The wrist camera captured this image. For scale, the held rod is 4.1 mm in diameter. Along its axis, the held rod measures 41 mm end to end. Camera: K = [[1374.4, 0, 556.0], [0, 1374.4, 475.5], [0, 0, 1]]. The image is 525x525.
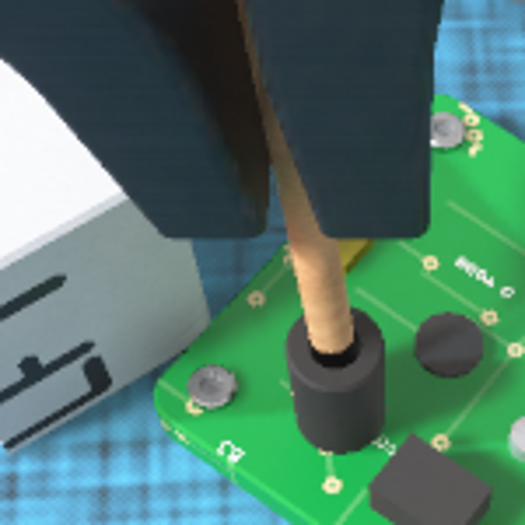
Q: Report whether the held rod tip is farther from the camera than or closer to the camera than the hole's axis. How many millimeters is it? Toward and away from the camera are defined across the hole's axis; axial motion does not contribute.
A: 1 mm farther
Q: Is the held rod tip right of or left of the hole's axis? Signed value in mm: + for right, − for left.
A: 0
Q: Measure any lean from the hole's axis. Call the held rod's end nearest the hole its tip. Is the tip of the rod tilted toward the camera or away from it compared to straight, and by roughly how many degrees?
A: Toward the camera, 15°
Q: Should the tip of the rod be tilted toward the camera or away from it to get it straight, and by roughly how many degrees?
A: Away from the camera, 15°
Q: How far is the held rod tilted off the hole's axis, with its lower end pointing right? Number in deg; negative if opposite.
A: +4
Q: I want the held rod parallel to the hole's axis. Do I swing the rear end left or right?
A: right
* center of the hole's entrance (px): (335, 345)
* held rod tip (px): (332, 336)
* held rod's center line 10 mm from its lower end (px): (317, 260)
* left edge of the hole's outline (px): (308, 347)
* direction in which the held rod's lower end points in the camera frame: [0.00, 0.58, 0.81]
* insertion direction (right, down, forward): [-0.11, 0.36, 0.92]
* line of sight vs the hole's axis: 27°
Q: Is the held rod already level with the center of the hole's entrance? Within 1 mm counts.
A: yes
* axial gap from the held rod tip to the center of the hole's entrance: 1 mm
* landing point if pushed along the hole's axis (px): (332, 339)
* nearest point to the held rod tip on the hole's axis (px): (334, 342)
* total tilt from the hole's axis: 16°
